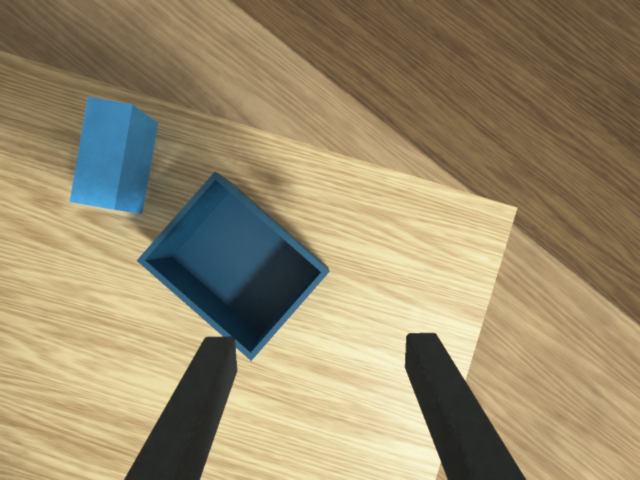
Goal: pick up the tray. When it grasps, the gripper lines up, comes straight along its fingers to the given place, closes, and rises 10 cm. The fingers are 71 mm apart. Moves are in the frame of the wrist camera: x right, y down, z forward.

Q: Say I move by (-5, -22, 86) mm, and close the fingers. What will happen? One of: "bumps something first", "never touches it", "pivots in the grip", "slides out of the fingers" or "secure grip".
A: never touches it

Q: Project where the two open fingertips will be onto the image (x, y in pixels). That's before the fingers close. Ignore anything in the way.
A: (258, 279) and (367, 277)

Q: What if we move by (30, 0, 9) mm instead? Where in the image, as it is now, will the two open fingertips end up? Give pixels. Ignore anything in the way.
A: (309, 347) and (467, 344)

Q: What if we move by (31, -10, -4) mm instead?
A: (310, 333) and (482, 329)

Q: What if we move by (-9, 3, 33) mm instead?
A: (234, 340) and (372, 337)

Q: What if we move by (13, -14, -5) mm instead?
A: (265, 321) and (437, 318)
